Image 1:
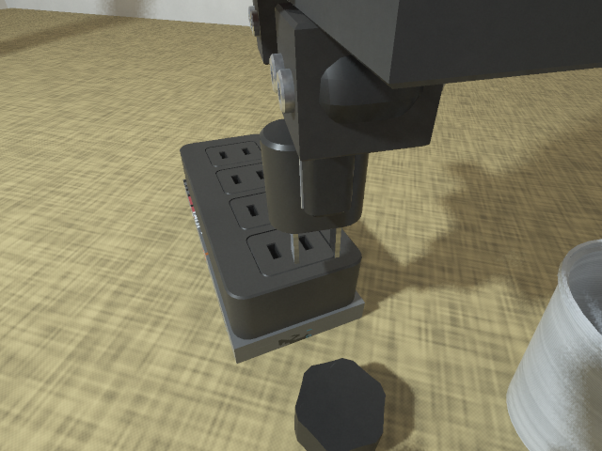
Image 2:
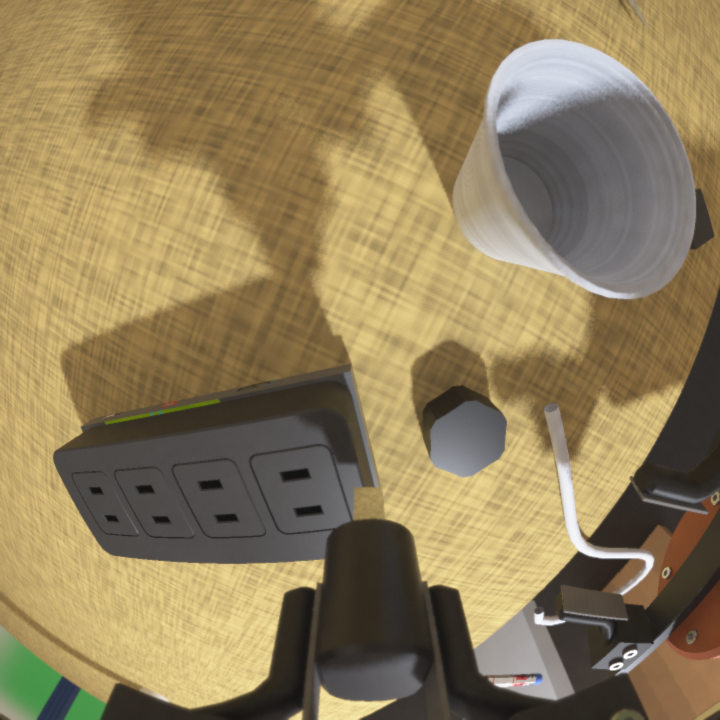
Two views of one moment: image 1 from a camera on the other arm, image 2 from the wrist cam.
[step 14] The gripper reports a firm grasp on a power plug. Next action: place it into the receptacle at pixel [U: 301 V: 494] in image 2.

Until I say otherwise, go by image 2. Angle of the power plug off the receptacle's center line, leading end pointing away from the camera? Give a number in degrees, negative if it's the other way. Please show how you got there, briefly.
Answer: If it were straight, the power plug would be seen about 39° from end-on
It's seen about 42° from end-on
Its back end leans 42 - 39 = 3° away from the camera, so its leading end points toward the camera
Answer: -3
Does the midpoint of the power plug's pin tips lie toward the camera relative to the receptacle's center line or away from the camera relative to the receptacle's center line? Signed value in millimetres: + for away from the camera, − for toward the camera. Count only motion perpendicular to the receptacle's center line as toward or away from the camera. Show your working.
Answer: Image 2: leading end at (367, 509), receptacle at (301, 494)
Image 1: leading end at (315, 254), receptacle at (290, 246)
Let g be the gap along the axis, d the offset away from image 2's camera, and s the offset to the right in image 2
s ≈ 17.1 mm
In image 2 it looks -0.4 mm out along the axis: 0.61 g + 0.78 d - 0.11 s = -0.4
In image 1 it looks 7.9 mm across the axis (right is positive): -1.0 d + 0.02 s = 7.9
Solving: g = 12.1 mm, d = -7.6 mm
Answer: -7.6
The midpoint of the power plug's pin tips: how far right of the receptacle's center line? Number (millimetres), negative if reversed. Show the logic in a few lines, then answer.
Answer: Leading end at (367, 509), receptacle at (301, 494)
Gap along the axis ≈ 12.3 mm
Pushed straight in, it lands at (367, 481)
Its miss has a component of 63.3 px right
Scale that way ≈ 3.69 px/mm
Offset = 63.3 / 3.69 = 17.2 mm
Answer: 17.2
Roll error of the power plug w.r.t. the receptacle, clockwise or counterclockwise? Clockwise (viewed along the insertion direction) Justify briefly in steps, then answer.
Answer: Across its leading end, its midline runs from (354, 509) to (381, 509)
Matched to the receptacle, that would run from (354, 511) to (380, 507)
So it's rolled about 13° clockwise
Answer: Clockwise
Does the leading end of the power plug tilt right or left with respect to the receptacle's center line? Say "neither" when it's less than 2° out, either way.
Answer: neither
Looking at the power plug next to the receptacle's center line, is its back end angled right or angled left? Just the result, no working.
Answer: Right
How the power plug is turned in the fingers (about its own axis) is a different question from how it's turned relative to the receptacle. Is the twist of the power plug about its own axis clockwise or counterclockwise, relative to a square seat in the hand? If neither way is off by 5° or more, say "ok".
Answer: ok
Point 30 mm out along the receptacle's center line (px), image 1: (290, 178)
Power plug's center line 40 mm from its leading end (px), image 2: (373, 668)
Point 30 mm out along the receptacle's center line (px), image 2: (279, 574)
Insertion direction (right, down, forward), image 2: [0.01, -0.23, 0.97]
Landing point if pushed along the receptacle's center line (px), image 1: (313, 280)
